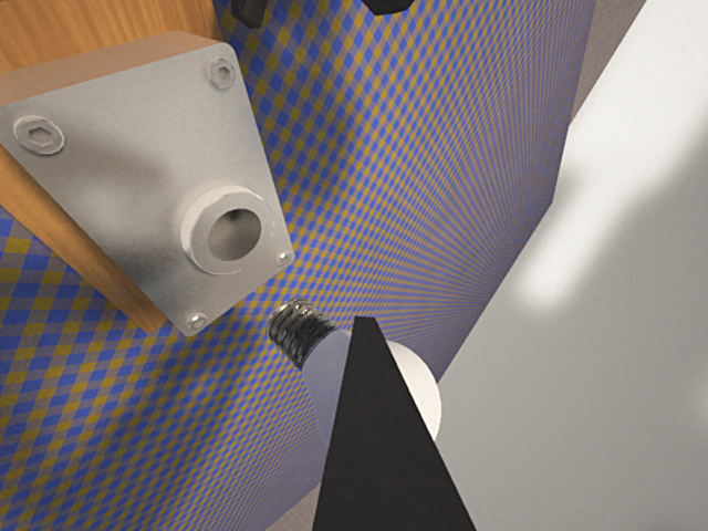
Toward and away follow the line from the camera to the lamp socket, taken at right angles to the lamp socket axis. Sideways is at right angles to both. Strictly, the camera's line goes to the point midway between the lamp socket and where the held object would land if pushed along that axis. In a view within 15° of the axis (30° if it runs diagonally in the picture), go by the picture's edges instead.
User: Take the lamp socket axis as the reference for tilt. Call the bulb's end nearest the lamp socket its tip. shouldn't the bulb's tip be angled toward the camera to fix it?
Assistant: no
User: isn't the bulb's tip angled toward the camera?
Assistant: yes
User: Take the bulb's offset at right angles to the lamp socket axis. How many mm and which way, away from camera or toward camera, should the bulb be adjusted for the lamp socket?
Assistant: 16.7 mm toward the camera.
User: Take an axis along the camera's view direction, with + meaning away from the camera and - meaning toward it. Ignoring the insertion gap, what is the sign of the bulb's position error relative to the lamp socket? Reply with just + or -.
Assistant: +
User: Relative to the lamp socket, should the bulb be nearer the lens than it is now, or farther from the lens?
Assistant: Nearer
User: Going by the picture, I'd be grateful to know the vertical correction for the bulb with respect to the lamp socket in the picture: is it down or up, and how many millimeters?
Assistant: Up, 9.0 mm
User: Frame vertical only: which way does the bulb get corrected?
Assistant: Toward the top
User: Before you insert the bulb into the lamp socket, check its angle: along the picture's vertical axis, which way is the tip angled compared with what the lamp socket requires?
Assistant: Up
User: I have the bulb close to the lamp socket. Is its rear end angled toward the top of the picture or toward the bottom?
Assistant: Bottom
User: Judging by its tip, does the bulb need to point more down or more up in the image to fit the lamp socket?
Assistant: down
